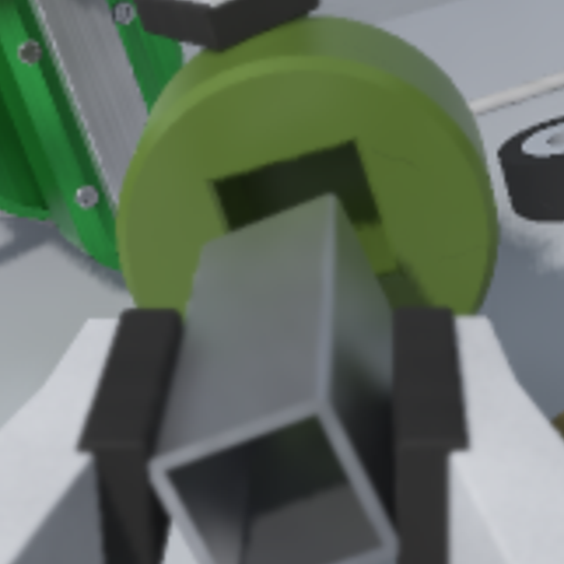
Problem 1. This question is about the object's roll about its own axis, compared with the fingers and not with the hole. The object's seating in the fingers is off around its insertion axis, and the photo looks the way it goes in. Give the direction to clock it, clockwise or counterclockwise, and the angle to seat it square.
clockwise, 23°

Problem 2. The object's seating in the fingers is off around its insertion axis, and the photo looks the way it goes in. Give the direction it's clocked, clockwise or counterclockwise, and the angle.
counterclockwise, 23°

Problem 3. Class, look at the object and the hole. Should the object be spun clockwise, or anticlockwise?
clockwise

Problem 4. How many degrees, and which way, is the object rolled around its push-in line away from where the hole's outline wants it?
6° counterclockwise.

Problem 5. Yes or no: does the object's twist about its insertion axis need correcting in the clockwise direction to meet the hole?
Yes
